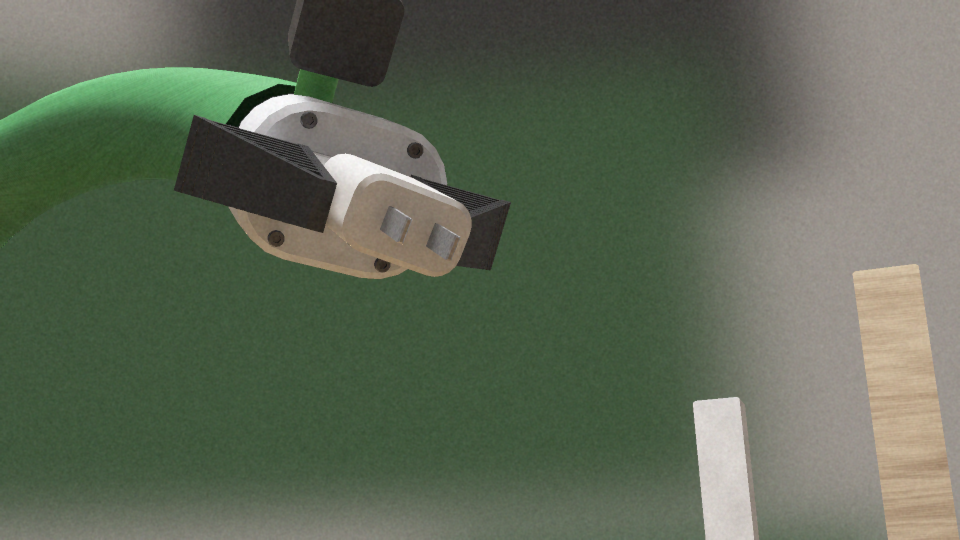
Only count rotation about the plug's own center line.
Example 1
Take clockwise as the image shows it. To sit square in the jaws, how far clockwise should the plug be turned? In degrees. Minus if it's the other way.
-5
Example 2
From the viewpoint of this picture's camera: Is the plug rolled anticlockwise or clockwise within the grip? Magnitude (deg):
5° clockwise
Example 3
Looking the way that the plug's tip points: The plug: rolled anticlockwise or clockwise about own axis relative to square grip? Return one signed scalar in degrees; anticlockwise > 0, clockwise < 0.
+5
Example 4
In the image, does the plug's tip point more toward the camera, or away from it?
toward
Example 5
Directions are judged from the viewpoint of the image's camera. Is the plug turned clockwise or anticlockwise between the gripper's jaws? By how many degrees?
5° clockwise
